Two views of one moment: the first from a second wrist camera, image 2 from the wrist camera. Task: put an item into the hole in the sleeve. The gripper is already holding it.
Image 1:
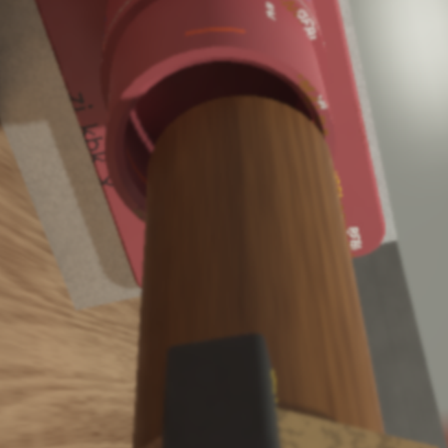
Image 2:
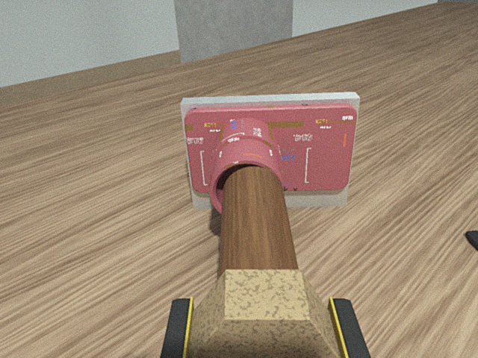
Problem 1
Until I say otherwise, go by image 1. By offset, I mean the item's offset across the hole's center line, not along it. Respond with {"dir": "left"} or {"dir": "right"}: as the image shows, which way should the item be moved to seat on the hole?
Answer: {"dir": "left"}

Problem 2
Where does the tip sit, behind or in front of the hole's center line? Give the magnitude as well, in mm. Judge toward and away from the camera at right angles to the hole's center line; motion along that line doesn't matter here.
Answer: Behind, 3 mm

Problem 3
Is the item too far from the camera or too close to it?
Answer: Too far from the camera, by 3 mm.

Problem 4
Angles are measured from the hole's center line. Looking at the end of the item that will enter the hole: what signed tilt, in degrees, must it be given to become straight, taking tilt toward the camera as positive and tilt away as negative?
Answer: -2°

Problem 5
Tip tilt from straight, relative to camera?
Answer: 2° toward the camera.

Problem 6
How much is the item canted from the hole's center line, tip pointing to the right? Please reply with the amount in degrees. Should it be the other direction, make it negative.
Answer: 1

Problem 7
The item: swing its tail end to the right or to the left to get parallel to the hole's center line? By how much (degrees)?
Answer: Right, 1°
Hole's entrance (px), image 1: [220, 151]
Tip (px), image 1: [240, 176]
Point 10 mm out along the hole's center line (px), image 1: [222, 183]
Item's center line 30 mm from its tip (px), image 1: [247, 291]
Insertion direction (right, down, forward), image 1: [-0.02, -0.51, 0.86]
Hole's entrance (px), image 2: [246, 193]
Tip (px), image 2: [253, 192]
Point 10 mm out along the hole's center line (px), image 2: [246, 203]
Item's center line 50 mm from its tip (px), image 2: [257, 261]
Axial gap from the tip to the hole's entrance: 3 mm
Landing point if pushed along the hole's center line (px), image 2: [252, 188]
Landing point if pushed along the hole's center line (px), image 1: [239, 165]

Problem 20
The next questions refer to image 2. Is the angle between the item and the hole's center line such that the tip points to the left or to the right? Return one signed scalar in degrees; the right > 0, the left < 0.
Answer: -1
